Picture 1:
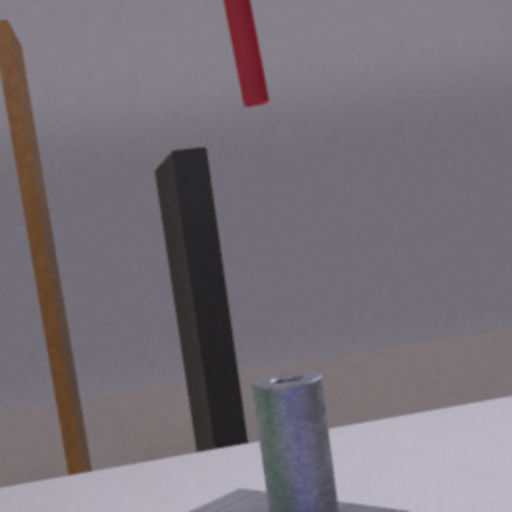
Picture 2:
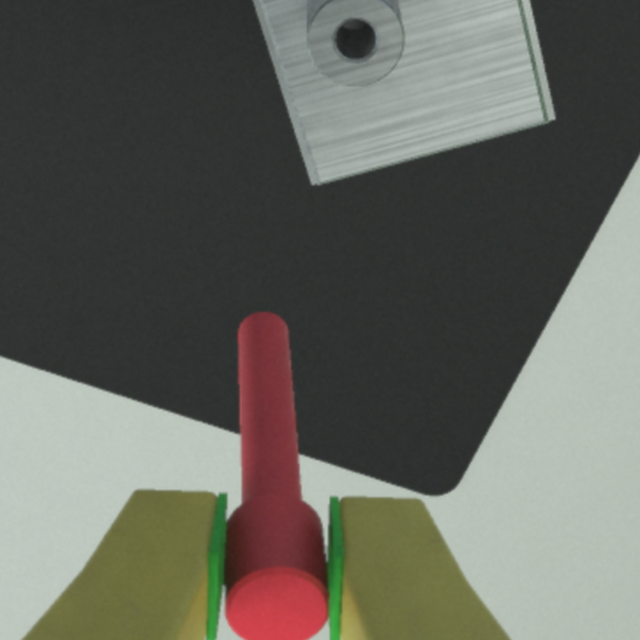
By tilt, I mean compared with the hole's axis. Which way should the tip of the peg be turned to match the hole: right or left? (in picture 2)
Right
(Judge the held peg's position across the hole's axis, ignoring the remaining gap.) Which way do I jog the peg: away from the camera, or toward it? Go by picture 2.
toward
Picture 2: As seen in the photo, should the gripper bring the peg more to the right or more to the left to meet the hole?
It should bring it more to the right.
